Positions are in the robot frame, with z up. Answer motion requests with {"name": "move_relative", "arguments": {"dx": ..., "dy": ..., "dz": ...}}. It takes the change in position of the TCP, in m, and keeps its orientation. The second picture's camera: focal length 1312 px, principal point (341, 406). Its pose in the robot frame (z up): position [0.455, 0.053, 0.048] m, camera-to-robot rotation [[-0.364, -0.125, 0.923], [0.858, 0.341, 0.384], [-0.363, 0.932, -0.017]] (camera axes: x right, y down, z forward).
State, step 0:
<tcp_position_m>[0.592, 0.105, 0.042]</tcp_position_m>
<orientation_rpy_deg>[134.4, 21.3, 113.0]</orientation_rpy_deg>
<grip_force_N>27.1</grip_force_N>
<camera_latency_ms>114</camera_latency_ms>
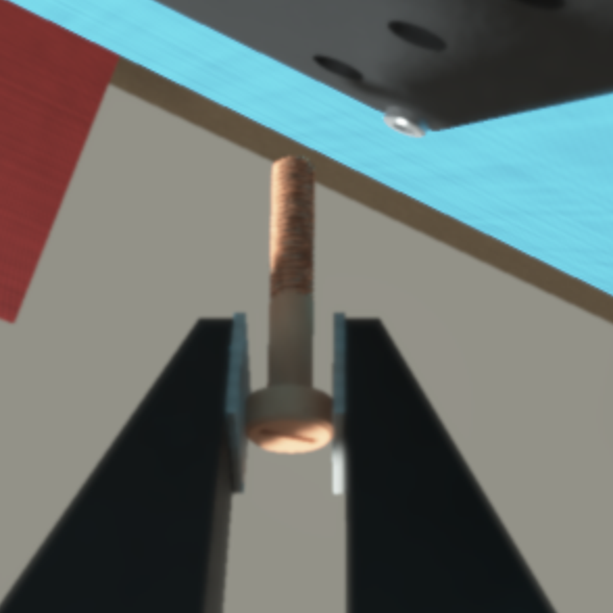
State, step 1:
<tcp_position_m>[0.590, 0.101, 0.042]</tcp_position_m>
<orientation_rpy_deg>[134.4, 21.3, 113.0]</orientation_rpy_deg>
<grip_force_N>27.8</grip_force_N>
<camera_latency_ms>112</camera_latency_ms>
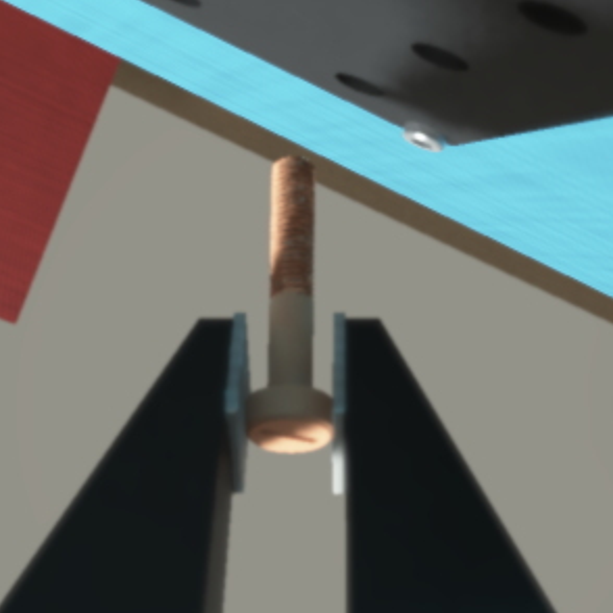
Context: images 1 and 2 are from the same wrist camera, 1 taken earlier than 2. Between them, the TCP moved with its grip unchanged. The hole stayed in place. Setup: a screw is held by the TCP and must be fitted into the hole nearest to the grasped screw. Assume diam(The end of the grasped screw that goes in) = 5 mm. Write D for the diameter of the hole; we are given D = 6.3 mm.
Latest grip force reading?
27.8 N
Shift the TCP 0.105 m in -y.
{"name": "move_relative", "arguments": {"dx": 0.000, "dy": -0.105, "dz": 0.000}}
